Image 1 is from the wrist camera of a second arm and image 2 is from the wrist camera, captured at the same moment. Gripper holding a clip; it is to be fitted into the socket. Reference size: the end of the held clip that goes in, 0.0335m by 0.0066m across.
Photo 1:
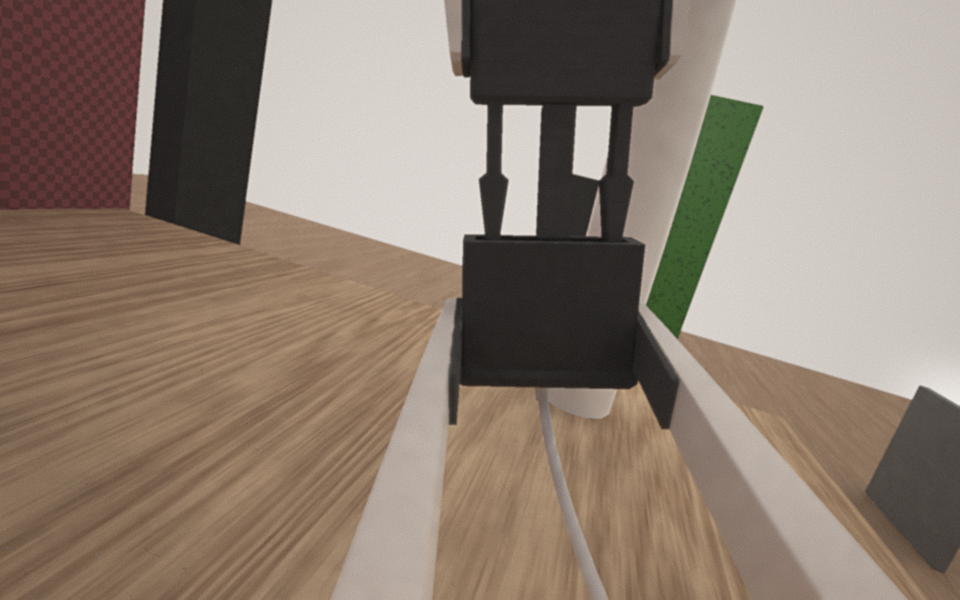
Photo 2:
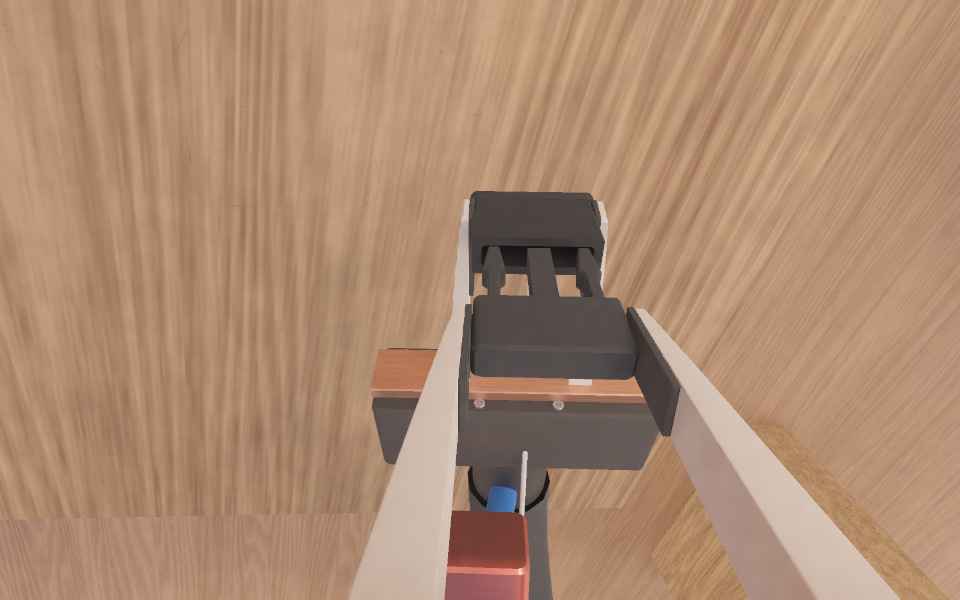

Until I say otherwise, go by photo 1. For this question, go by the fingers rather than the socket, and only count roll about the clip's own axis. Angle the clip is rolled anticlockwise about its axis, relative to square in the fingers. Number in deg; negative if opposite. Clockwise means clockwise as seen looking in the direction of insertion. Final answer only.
0.0
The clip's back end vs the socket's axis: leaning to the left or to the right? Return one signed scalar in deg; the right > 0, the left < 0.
-0.3
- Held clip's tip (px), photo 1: [551, 238]
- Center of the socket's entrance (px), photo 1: [550, 239]
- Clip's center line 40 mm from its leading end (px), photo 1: [561, 43]
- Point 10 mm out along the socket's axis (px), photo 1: [553, 193]
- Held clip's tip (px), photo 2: [537, 257]
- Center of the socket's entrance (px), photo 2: [537, 256]
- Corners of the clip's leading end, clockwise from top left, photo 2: [488, 246], [589, 248], [586, 267], [487, 265]
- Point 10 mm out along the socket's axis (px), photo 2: [539, 273]
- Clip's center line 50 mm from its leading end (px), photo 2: [553, 364]
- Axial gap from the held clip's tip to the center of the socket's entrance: 0.2 mm
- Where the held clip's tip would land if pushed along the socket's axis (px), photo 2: [537, 256]
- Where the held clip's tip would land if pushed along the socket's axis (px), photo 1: [551, 239]
